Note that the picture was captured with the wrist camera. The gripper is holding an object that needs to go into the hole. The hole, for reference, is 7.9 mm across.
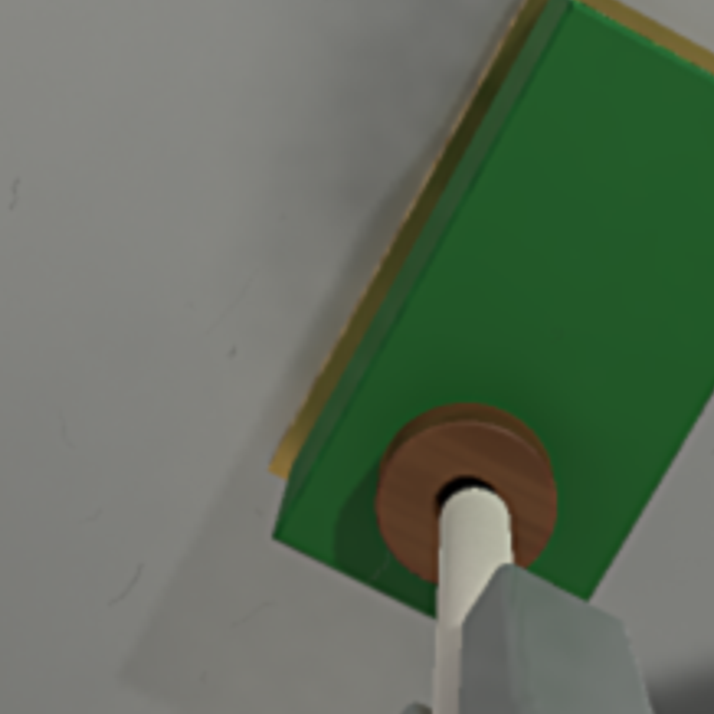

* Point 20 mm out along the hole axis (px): (468, 568)
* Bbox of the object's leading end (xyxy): [441, 488, 508, 551]
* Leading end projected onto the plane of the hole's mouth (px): (472, 477)
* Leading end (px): (474, 520)
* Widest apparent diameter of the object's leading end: 68 px
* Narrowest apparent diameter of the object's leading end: 63 px
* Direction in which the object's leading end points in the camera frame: [-0.02, 0.02, 1.00]

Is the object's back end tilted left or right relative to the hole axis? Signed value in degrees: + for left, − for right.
0.5
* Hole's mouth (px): (466, 507)
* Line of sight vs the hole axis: 20.0°
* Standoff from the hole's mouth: 0.0150 m

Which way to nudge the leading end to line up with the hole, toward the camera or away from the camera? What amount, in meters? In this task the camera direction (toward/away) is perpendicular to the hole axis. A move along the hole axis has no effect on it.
0.0039 m away

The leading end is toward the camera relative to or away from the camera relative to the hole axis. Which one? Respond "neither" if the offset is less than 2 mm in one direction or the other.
Toward
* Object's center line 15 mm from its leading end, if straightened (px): (477, 569)
